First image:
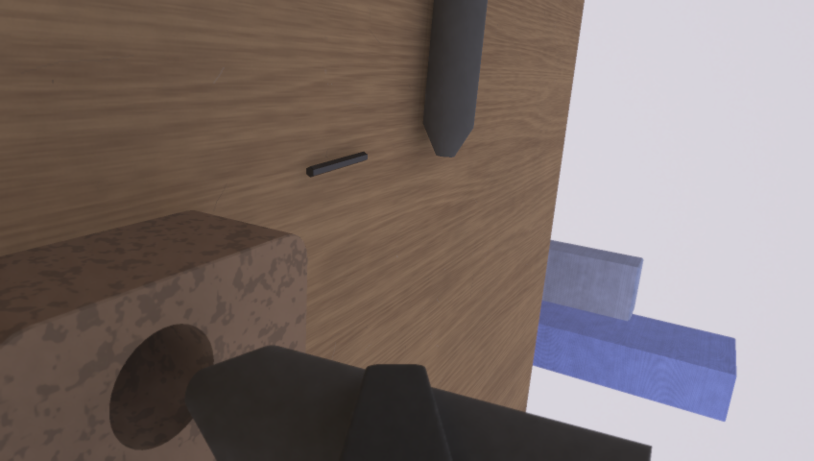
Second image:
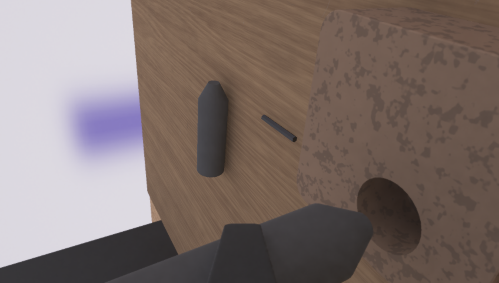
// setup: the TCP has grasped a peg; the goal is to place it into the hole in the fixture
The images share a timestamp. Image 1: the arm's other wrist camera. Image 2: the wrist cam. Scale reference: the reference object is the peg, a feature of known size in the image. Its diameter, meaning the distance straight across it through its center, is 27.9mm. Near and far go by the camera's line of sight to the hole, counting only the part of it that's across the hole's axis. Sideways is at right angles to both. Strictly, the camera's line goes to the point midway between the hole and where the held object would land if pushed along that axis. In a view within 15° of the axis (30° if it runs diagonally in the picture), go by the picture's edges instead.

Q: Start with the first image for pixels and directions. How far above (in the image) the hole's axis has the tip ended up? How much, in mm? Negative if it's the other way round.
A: +2.3

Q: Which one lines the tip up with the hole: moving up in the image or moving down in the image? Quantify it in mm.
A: down, 2.3 mm

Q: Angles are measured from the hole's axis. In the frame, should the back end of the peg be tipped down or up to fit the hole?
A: down

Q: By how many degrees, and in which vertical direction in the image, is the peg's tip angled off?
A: 3° down

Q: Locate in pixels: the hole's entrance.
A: [166, 386]

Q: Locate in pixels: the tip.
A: [202, 389]

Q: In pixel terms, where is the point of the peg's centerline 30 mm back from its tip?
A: [308, 425]

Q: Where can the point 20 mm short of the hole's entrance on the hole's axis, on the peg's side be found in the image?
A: [229, 413]

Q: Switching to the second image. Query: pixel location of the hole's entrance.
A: [386, 216]

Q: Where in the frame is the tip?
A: [362, 225]

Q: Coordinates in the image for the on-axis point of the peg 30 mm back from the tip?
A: [296, 254]

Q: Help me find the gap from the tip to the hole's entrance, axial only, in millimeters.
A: 10.4 mm

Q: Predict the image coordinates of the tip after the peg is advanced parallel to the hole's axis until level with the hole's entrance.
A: [382, 217]

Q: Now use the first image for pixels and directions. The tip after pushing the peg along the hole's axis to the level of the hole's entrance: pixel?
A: [170, 376]
